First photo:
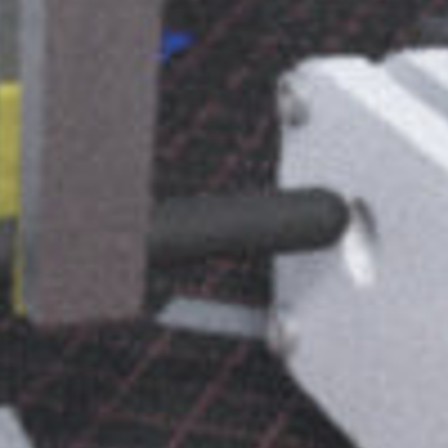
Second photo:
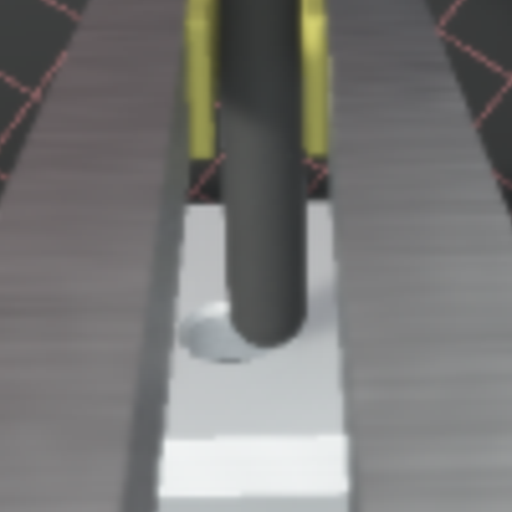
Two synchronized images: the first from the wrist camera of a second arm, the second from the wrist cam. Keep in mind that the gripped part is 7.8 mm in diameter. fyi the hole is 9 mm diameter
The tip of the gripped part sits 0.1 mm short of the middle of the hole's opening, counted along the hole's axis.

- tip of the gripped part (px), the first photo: [348, 215]
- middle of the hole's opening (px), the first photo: [360, 242]
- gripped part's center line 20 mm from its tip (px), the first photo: [186, 231]
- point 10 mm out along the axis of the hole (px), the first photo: [279, 250]
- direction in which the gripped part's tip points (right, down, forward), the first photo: [0.98, -0.11, 0.16]
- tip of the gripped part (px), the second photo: [268, 340]
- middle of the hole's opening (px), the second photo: [230, 331]
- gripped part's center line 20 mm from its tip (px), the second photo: [263, 157]
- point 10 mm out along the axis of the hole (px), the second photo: [227, 242]
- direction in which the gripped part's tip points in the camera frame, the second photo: [0.02, 0.94, 0.33]
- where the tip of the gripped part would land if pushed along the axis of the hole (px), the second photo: [268, 342]
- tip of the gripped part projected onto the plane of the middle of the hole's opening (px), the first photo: [349, 215]
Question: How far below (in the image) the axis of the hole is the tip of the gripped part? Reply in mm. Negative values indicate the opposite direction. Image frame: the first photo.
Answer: -3.3
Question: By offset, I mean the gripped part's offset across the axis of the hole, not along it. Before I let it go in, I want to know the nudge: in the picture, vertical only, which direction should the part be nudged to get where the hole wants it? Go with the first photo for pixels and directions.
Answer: Down
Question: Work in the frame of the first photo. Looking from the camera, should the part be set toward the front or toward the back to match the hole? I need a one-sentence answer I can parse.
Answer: It should be set toward the front.
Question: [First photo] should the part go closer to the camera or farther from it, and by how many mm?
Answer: closer to the camera, 2.7 mm
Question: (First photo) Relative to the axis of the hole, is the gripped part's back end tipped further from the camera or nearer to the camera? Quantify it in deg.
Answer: 0 degrees
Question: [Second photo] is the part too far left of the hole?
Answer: no
